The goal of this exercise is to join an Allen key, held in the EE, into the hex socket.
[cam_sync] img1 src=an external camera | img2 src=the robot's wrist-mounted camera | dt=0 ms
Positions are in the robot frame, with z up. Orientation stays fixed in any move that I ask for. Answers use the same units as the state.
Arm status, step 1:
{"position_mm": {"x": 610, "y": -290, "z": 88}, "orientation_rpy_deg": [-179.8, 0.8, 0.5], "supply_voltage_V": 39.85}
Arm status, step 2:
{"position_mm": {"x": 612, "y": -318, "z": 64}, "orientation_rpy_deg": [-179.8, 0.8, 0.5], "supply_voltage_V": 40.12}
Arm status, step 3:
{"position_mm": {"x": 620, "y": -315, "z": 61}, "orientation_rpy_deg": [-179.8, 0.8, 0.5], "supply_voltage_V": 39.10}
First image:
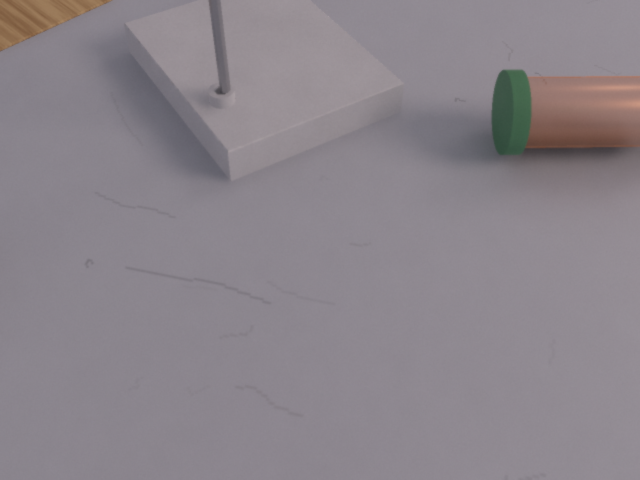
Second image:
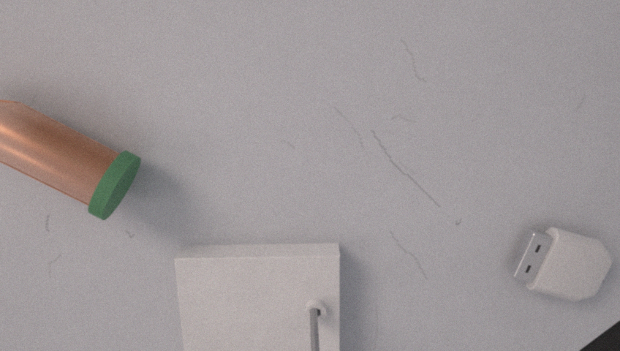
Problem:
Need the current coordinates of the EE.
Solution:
{"x": 620, "y": -315, "z": 61}
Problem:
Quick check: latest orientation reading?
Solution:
[-179.8, 0.8, 0.5]
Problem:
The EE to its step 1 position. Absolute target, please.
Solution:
{"x": 610, "y": -290, "z": 88}
